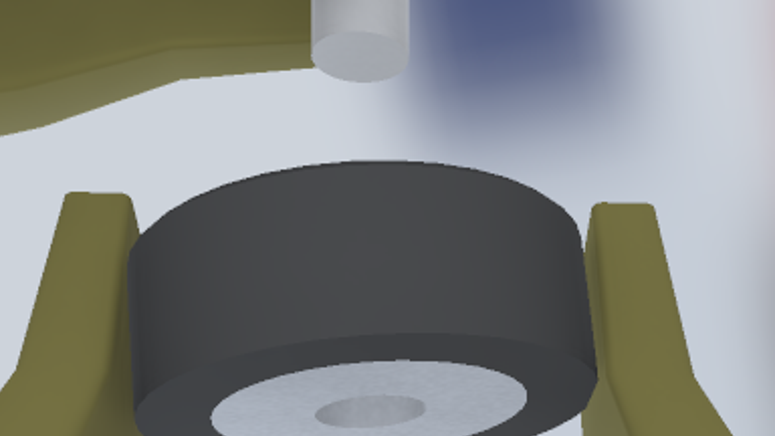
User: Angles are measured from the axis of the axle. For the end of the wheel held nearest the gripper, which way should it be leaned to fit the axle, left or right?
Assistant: left
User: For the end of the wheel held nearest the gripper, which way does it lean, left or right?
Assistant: right
